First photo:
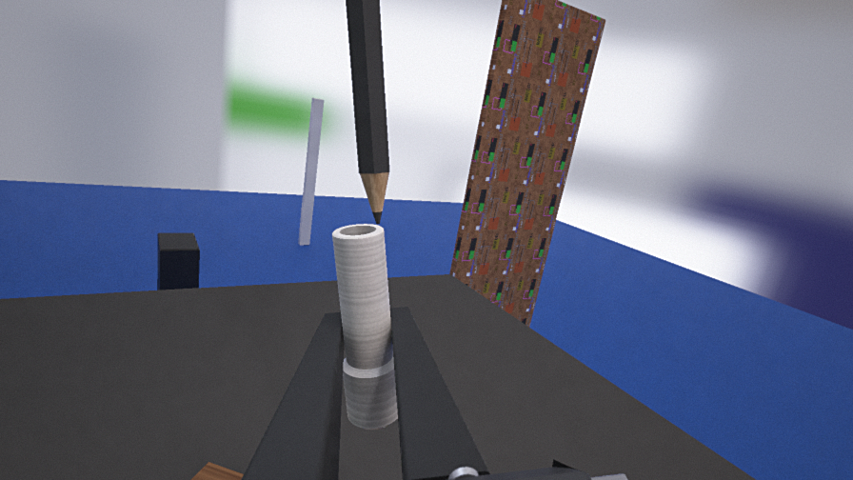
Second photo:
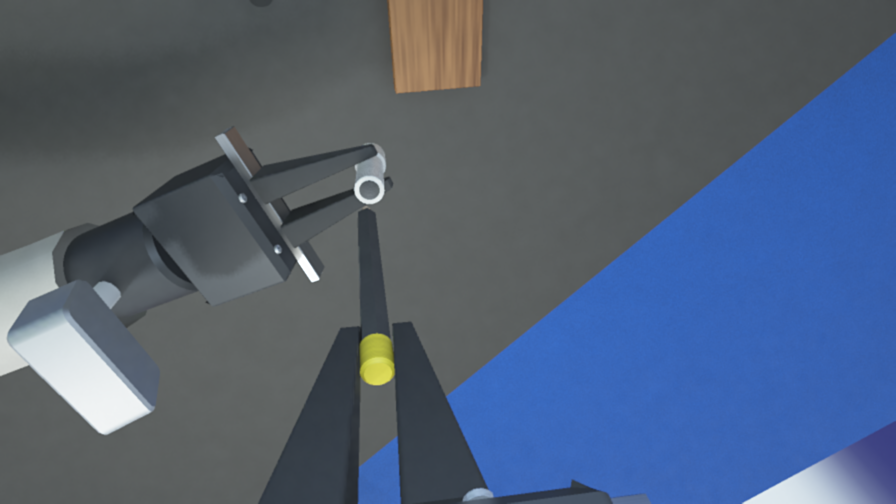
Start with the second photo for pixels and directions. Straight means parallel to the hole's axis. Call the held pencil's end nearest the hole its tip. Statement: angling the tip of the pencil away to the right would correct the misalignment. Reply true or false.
true
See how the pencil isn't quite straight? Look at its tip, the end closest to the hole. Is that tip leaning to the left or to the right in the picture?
Left
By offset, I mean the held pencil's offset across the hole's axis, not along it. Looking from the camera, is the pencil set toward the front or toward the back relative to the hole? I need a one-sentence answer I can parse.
It is set toward the back.
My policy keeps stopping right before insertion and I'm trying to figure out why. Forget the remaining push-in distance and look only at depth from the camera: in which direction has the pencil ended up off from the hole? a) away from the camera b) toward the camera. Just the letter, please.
a
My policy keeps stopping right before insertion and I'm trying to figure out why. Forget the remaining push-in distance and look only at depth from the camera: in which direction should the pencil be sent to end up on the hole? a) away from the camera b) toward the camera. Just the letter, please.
b
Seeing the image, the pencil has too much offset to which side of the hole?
The left
